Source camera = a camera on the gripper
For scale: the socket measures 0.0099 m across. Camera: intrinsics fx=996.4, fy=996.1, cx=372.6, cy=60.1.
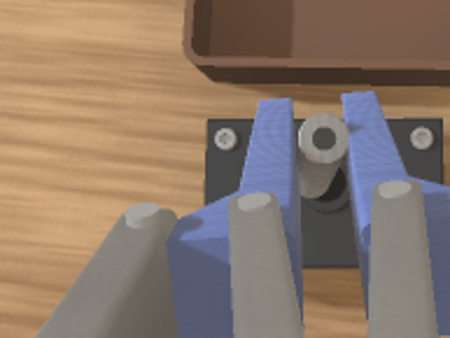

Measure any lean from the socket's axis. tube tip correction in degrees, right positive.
8
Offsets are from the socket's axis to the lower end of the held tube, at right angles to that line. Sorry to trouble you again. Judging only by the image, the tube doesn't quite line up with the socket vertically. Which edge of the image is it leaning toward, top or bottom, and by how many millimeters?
Bottom, 2.3 mm
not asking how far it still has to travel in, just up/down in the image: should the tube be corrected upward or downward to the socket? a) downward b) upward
b
